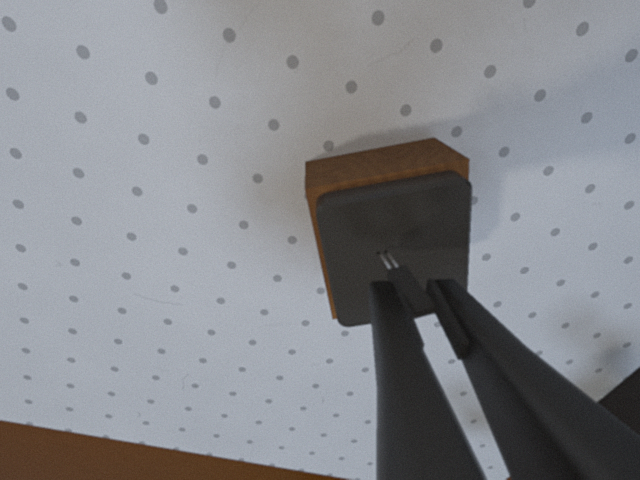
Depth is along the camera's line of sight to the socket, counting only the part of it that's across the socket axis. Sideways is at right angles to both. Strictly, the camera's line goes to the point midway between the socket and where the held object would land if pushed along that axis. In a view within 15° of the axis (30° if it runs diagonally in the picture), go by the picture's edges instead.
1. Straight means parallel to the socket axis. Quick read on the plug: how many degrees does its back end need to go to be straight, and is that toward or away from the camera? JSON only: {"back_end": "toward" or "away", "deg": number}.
{"back_end": "toward", "deg": 17.6}
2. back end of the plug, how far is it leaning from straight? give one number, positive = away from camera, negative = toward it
+17.6°
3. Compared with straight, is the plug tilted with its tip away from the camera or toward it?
It's tilted with its tip toward the camera.
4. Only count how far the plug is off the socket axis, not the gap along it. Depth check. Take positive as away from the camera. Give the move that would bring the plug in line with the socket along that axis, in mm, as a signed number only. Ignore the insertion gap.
+1
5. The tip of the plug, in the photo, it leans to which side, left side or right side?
left
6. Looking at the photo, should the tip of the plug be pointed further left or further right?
It should be pointed further right.
